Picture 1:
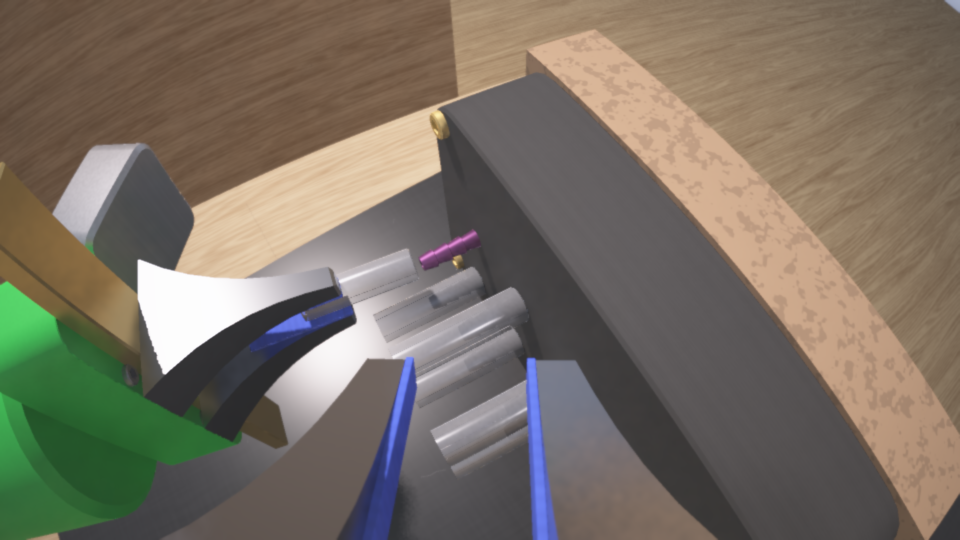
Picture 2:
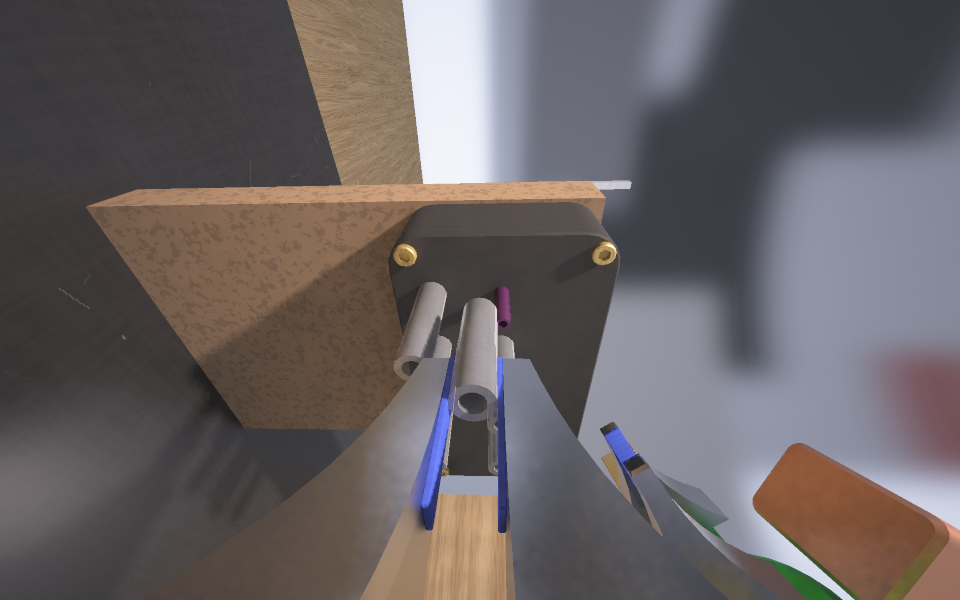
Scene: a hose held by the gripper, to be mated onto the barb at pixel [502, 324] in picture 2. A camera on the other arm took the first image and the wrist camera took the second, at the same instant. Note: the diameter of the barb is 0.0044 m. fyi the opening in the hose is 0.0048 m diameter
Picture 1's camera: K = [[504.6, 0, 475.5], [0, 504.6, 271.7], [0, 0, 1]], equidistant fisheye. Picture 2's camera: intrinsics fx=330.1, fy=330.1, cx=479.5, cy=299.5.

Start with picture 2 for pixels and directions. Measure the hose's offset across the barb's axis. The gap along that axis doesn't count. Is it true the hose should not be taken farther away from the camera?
No

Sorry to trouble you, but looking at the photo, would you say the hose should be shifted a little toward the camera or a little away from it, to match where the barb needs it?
away

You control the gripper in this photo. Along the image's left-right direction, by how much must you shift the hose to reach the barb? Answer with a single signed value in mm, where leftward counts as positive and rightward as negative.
-5.5 mm

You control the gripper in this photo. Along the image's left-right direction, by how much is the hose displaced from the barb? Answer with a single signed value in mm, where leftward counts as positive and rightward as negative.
+5.5 mm

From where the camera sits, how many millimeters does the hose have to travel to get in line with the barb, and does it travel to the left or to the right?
5.5 mm, to the right

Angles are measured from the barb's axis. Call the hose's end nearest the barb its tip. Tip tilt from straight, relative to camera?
6° away from the camera.

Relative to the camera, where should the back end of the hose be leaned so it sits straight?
Away from the camera
